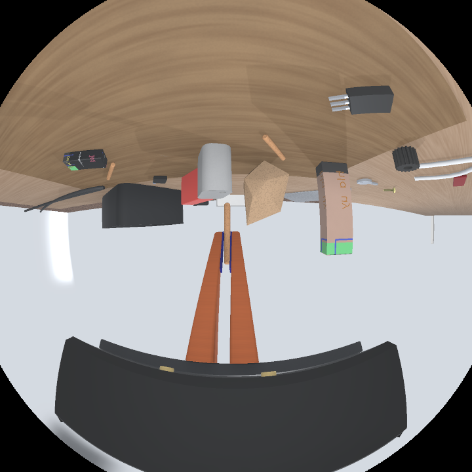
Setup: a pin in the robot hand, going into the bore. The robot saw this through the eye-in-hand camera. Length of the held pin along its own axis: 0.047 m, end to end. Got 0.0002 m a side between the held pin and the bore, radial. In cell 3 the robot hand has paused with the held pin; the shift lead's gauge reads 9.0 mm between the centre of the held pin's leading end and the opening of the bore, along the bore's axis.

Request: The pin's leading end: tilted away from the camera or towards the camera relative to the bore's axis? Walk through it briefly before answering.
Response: If it were straight, the pin would be seen about 82° from end-on
It's seen about 60° from end-on
Its back end leans 82 - 60 = 22° towards the camera, so its leading end points away from the camera
=> Away
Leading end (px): [227, 203]
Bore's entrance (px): [222, 192]
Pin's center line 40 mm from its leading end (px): [227, 254]
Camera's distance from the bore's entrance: 13.2 cm
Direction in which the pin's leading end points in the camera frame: [-0.02, -0.95, 0.32]
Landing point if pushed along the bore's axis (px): [226, 192]
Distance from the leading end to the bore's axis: 3.5 mm
